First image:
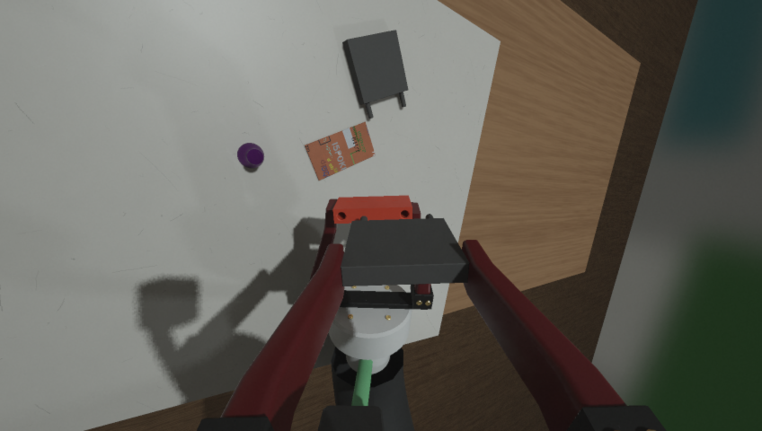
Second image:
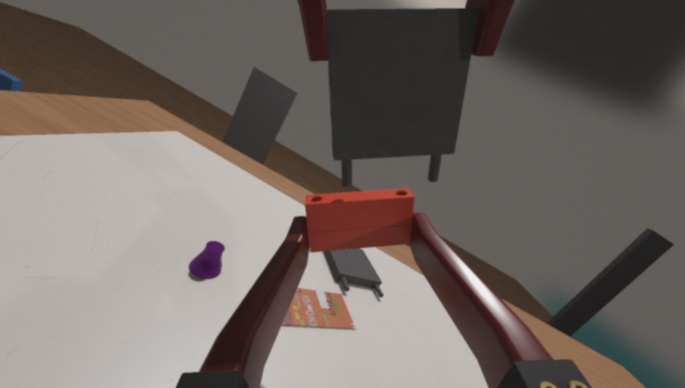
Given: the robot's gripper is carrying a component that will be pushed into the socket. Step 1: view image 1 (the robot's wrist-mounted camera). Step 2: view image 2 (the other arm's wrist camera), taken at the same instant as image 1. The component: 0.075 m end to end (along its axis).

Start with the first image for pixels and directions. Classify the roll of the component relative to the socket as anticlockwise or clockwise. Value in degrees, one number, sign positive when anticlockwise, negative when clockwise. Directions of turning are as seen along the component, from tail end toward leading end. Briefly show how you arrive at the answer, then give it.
Across its leading end, its midline runs from [360, 219] to [432, 216]
Matched to the socket, that would run from [360, 219] to [432, 216]
So it's rolled about 0°
Final answer: 0
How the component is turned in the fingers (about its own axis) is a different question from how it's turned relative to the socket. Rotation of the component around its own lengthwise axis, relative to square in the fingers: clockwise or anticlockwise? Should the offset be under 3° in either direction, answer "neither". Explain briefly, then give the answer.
Across its leading end, its midline runs from [360, 219] to [432, 216]
Square in the fingers, that would run from [360, 219] to [432, 216]
So it's rolled about 0°
Final answer: neither
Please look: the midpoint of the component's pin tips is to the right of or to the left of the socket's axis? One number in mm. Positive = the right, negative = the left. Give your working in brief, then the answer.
Leading end at [396, 218], socket at [373, 215]
Gap along the axis ≈ 6.2 mm
Pushed straight in, it lands at [396, 215]
Its miss has a component of 23.1 px to the right
Scale that way ≈ 1.37 px/mm
Offset = 23.1 / 1.37 = 16.9 mm
Final answer: 16.9
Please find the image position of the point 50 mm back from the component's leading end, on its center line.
[401, 250]
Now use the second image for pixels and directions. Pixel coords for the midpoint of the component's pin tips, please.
[390, 183]
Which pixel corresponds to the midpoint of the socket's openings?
[358, 195]
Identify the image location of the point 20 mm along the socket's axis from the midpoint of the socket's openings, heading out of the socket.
[358, 160]
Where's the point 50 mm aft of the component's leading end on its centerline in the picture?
[396, 79]
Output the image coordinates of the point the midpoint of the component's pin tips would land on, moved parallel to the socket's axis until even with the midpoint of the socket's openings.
[389, 193]
